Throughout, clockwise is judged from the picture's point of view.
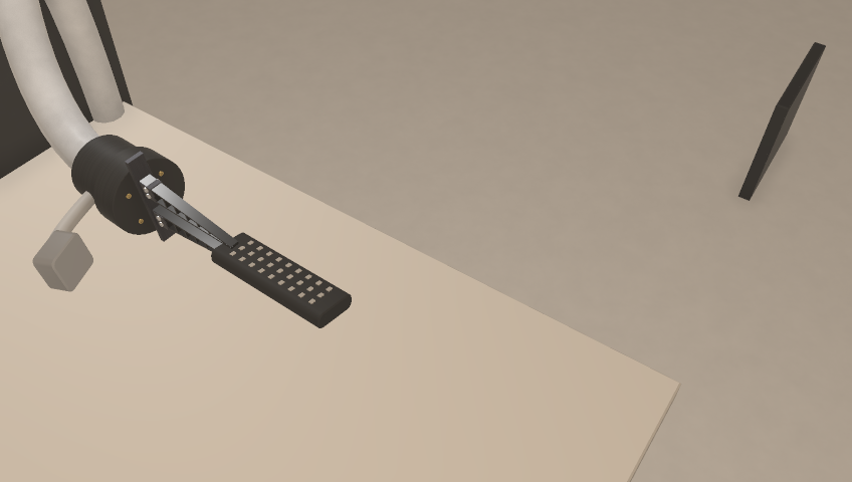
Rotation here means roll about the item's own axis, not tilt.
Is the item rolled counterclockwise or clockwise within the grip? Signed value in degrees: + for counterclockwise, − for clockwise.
-12
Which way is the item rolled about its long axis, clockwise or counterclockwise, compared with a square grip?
Clockwise
